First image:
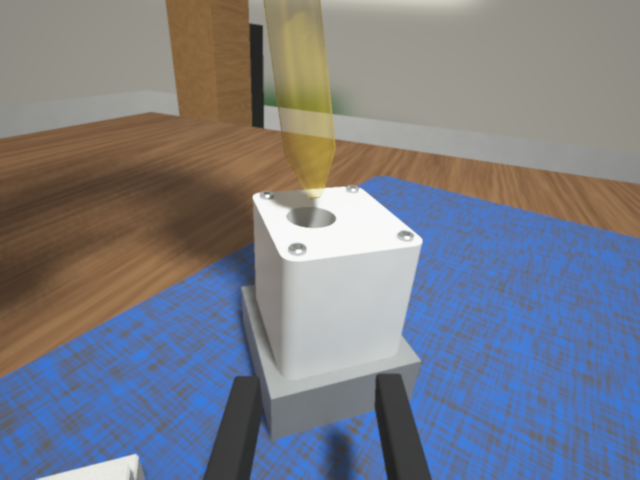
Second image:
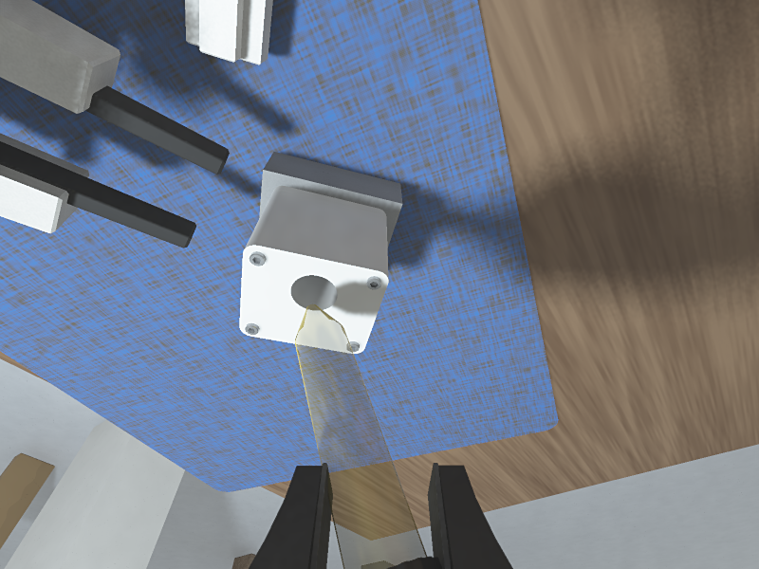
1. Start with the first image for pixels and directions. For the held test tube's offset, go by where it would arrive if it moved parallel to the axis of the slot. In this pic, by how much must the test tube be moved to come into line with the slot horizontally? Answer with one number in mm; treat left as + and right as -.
+1.2 mm
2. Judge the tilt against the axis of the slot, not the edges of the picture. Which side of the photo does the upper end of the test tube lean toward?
The left.
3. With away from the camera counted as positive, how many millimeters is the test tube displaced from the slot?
0.8 mm
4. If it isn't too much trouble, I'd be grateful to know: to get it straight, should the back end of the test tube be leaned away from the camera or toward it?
Toward
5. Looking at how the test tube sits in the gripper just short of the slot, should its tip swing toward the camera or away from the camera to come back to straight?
Its tip should swing 15° away from the camera.
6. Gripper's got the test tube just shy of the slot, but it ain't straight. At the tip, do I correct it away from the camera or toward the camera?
Away
